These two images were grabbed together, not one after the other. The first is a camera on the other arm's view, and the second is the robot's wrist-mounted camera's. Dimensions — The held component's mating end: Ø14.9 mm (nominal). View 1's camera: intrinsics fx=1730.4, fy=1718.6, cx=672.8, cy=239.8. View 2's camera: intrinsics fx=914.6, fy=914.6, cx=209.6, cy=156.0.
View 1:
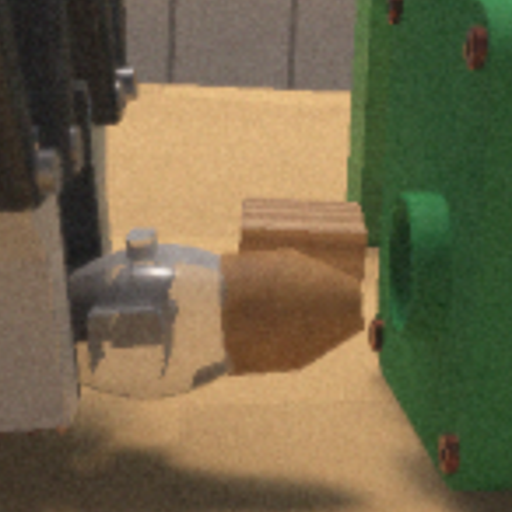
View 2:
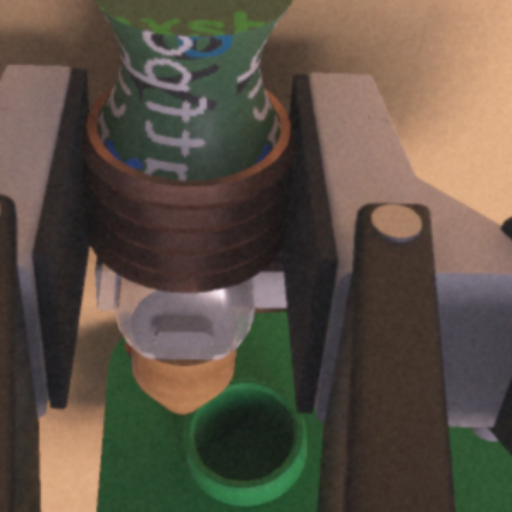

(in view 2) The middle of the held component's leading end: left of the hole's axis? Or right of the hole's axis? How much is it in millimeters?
left, 8.1 mm
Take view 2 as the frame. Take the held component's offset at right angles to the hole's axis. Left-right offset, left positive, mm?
8.1 mm
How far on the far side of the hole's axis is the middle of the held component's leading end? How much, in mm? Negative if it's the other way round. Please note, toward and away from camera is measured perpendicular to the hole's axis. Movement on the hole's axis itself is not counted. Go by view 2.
+4.3
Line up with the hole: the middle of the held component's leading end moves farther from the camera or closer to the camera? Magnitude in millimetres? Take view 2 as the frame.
closer, 4.3 mm
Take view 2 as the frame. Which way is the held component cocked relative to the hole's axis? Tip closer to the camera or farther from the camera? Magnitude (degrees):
closer, 5.3 degrees
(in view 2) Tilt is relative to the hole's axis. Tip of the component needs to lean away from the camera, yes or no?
Yes
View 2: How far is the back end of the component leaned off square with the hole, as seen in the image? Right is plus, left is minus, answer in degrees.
8.8°
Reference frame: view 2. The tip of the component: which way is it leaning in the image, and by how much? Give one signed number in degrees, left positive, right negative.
8.8°
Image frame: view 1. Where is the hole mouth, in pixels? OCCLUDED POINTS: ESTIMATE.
(399, 266)
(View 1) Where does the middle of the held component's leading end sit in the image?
(362, 305)
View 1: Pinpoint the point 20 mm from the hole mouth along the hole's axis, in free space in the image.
(238, 264)
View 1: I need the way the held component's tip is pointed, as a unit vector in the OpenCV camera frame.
[0.98, -0.06, 0.18]
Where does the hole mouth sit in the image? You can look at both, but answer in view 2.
(243, 431)
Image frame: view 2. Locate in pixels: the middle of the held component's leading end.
(182, 397)
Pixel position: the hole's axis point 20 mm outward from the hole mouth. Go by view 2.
(232, 357)
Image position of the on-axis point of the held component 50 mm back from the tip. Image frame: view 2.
(189, 127)
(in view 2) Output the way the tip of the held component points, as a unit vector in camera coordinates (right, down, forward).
[-0.03, 0.79, 0.61]
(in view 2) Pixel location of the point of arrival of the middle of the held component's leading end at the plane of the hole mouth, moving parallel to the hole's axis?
(187, 416)
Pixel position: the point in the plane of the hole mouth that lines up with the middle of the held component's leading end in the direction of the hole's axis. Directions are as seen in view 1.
(410, 305)
